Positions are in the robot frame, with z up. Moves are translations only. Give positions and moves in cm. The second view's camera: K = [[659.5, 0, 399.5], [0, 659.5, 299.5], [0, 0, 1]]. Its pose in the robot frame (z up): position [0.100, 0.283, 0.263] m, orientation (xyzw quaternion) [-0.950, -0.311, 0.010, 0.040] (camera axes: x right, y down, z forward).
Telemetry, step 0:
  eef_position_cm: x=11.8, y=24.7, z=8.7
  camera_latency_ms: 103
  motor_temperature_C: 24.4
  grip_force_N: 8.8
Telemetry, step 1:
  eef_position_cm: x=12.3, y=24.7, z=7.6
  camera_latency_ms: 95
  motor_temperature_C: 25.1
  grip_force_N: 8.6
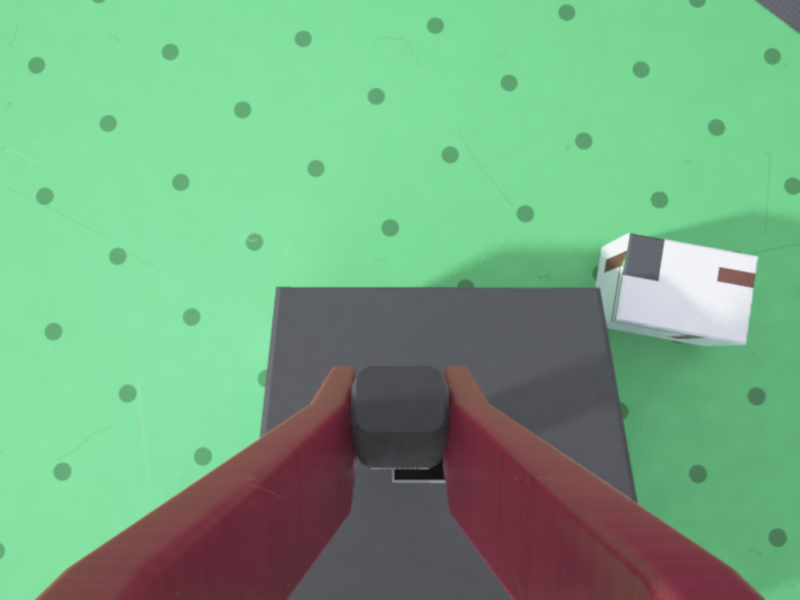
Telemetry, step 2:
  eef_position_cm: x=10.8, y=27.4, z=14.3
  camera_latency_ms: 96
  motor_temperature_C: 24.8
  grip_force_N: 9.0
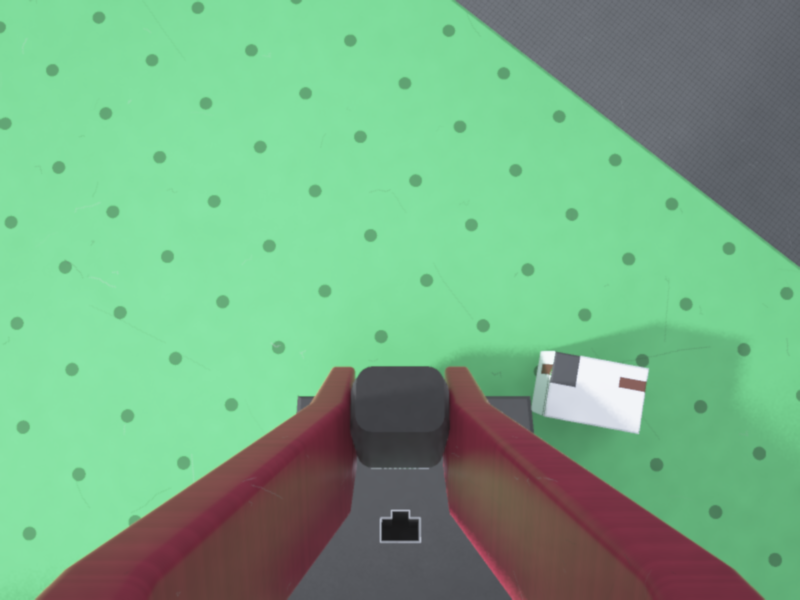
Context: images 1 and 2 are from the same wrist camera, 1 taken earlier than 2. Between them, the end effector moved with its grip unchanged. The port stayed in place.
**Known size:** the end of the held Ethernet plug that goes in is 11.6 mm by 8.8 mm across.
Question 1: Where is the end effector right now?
x=10.8, y=27.4, z=14.3
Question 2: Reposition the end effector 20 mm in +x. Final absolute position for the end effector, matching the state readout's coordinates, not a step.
x=12.8, y=27.4, z=14.3
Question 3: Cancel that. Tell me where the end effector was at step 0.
x=11.8, y=24.7, z=8.7
